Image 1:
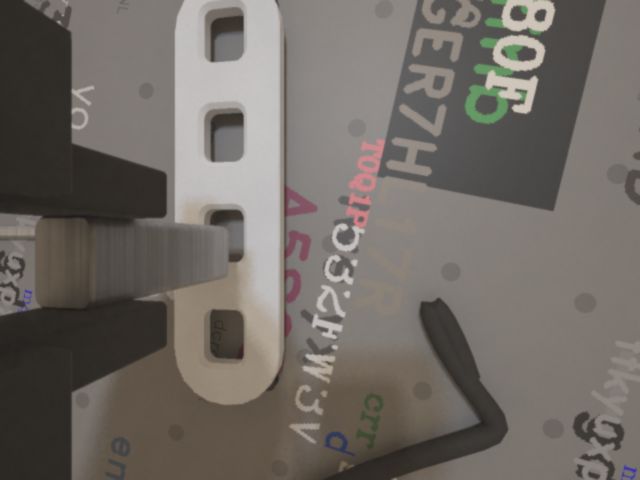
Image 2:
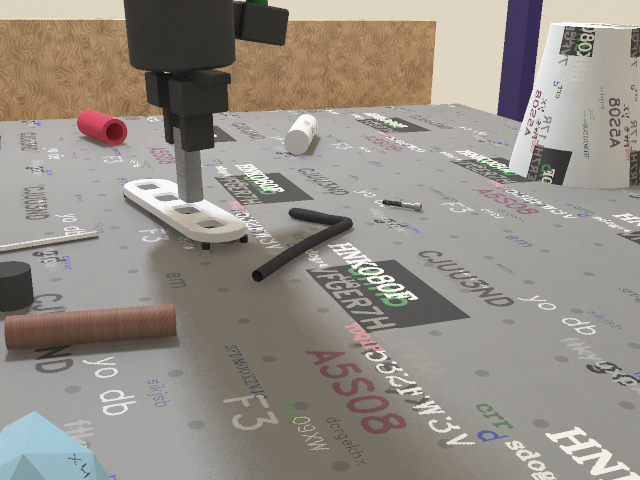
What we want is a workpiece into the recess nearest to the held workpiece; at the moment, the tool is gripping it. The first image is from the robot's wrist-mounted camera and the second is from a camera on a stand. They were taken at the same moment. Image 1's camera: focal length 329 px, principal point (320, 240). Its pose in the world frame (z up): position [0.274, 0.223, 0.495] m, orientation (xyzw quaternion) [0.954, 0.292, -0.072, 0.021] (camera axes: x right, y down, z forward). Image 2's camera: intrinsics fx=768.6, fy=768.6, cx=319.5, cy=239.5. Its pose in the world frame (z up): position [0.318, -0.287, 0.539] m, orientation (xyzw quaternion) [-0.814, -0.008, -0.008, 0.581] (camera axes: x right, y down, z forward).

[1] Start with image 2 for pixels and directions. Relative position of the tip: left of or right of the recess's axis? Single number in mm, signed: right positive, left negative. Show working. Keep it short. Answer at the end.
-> Tip at (191, 199), recess at (187, 208)
Gap along the axis ≈ 7.6 mm
Pushed straight in, it lands at (191, 210)
Its miss has a component of 3.5 px right
Scale that way ≈ 1.55 px/mm
Offset = 3.5 / 1.55 = 2.3 mm
So: 2.3
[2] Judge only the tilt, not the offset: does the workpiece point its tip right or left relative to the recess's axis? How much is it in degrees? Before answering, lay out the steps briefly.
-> Tip at (191, 199)
20 mm back along its center line: (188, 169)
If it were straight, that would be at (190, 169)
The difference has a component of 1.4 px left
At about 1.59 px/mm, that's 1.4 / 1.59 = 0.9 mm
Its tail end leans asin(0.9 / 20) = 3° that way, so its tip points right
So: 3 deg right
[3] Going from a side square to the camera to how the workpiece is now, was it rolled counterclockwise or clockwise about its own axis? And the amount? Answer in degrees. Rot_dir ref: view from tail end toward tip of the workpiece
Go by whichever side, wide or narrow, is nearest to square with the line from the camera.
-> 24 deg counterclockwise
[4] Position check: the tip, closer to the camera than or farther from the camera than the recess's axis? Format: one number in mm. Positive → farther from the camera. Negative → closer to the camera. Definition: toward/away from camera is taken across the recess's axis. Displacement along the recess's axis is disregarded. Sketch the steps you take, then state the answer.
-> Image 2: tip at (191, 199), recess at (187, 208)
Image 1: tip at (211, 252), recess at (221, 235)
Let g be the gap along the axis, d the offset away from image 2's camera, and s the offset to the right in image 2
s ≈ 2.3 mm
In image 2 it looks 6.0 mm out along the axis: 0.96 g + 0.29 d = 6.0
In image 1 it looks 5.2 mm across the axis (down is positive): -0.93 d + 0.38 s = 5.2
Solving: g = 7.7 mm, d = -4.7 mm
So: -4.7
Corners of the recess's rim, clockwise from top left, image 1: (201, 208), (242, 208), (242, 263), (201, 262)
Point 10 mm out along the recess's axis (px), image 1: (206, 235)
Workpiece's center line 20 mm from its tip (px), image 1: (169, 255)
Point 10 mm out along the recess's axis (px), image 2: (187, 194)
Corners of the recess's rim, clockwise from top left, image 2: (172, 206), (191, 204), (203, 210), (183, 213)
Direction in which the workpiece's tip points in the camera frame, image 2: [0.02, 0.94, 0.35]
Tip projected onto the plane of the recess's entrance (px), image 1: (222, 251)
